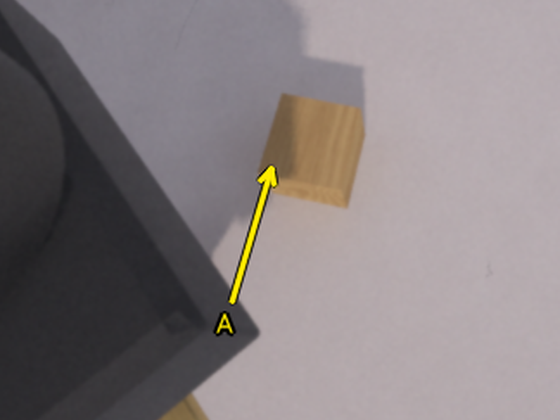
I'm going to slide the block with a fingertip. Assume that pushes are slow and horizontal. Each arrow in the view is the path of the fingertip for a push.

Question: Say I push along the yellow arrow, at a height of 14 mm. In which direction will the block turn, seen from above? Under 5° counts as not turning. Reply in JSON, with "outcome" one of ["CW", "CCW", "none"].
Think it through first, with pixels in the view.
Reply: The push goes from [232, 301] to [271, 169].
In the view, it goes mostly up.
The center of mass is at [315, 152].
The push's line passes left of the center of mass.
Pushing up, left of the center of mass, turns it clockwise.
Answer: {"outcome": "CW"}
